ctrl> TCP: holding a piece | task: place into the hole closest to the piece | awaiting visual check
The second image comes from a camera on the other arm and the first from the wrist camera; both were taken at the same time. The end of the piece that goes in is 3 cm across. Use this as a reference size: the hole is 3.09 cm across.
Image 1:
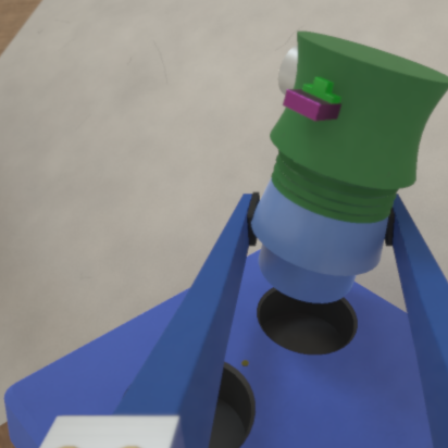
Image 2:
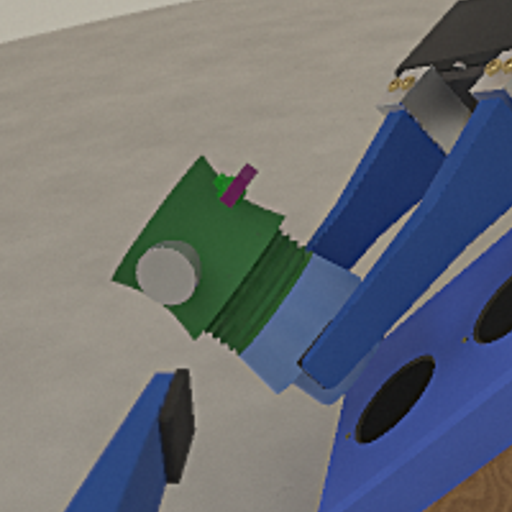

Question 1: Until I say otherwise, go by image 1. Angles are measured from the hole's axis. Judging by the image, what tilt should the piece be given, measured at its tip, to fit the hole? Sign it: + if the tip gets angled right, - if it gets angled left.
6°
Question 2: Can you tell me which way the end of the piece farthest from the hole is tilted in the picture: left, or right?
Right
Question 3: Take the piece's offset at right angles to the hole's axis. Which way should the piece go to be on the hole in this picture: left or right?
right
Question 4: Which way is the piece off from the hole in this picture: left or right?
left
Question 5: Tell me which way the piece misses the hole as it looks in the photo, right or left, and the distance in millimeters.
Left, 3.5 millimeters
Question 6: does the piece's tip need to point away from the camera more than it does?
yes
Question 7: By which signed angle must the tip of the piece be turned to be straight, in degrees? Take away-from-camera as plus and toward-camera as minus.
+5°
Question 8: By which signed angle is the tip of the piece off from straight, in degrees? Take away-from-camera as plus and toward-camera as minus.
-5°
